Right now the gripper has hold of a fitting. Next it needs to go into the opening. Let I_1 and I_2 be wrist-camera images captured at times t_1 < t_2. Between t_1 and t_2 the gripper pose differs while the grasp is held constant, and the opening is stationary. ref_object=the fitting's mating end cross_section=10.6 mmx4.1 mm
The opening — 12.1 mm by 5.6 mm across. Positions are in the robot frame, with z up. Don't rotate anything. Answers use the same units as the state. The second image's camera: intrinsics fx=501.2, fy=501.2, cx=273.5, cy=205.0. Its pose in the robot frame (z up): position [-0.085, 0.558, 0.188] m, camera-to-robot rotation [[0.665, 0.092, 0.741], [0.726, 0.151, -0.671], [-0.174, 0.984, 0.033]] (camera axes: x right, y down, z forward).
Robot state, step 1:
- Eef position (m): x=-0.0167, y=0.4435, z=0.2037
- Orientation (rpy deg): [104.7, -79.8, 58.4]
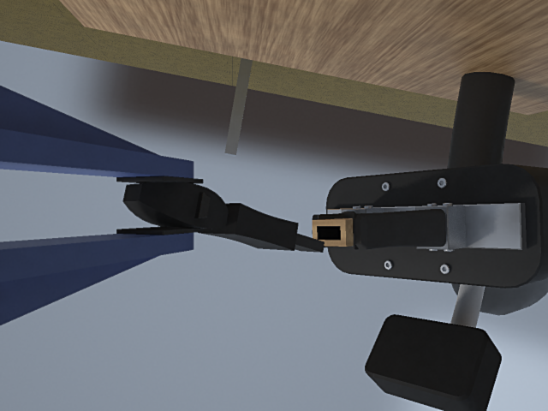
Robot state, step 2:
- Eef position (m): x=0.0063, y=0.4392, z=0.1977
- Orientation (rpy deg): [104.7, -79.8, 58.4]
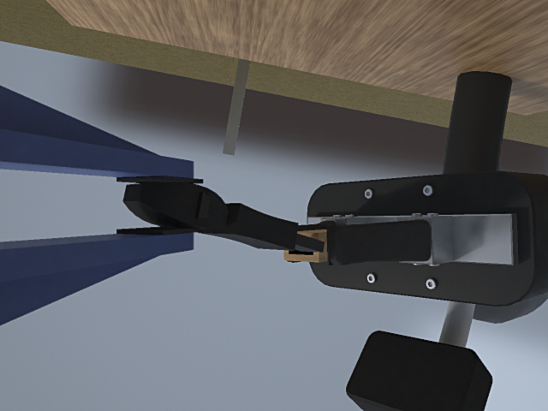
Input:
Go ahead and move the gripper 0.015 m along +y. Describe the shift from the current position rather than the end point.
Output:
x=0.0000, y=0.0150, z=0.0000

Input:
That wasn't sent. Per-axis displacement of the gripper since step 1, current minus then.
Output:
x=0.0230, y=-0.0043, z=-0.0060

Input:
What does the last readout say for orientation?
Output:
[104.7, -79.8, 58.4]

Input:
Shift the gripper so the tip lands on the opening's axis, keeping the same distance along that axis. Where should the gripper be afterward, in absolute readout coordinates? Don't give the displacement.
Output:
x=0.0065, y=0.4316, z=0.1995
